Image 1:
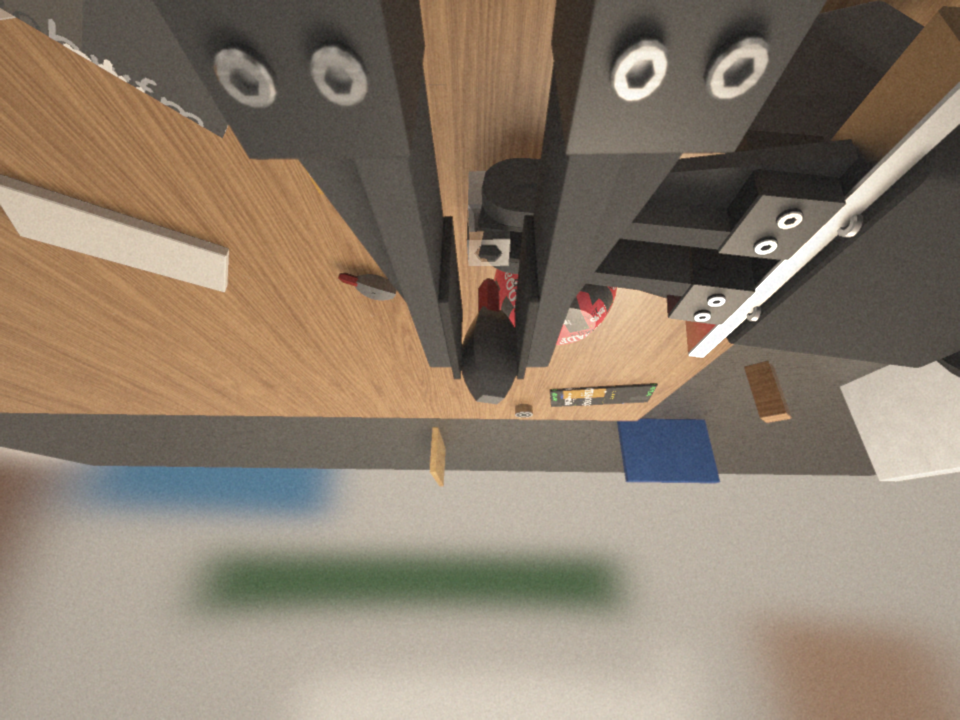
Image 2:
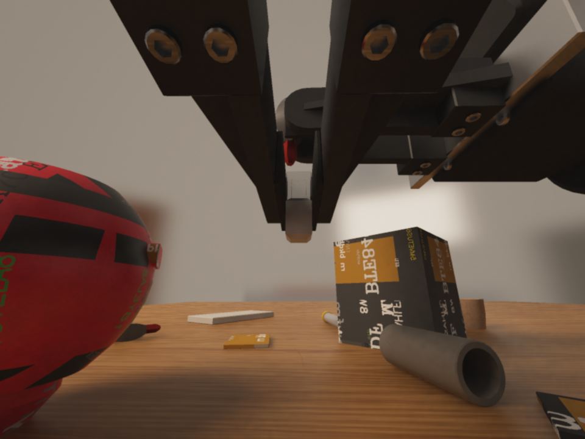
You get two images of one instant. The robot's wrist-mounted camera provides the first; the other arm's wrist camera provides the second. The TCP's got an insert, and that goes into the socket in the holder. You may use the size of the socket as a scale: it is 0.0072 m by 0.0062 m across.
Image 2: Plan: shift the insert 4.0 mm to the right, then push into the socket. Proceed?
No. Twist the insert 22° anticlockwise, as seen from its back end. Then make that move, and guide it straight in.

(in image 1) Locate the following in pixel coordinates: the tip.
[488, 281]

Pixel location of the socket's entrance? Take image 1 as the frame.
[488, 253]

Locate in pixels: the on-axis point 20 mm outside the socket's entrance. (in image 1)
[488, 315]

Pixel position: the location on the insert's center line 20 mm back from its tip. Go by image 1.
[489, 345]

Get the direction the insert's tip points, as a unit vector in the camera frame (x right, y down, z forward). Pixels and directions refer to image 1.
[0.00, -0.89, 0.45]

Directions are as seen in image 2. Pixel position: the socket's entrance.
[298, 177]

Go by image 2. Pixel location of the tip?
[289, 164]

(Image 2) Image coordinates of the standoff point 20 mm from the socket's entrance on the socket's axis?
[298, 137]

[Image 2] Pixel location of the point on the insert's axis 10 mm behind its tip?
[290, 144]

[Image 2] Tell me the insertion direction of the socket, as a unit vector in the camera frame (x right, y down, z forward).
[-0.01, 0.96, -0.29]

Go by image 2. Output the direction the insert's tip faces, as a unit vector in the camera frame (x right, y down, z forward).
[-0.02, 0.96, -0.29]

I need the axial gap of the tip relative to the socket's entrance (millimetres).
6.3

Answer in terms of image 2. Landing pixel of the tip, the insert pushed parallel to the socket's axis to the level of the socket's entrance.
[289, 177]

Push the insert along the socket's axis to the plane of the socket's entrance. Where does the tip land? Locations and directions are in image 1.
[488, 263]
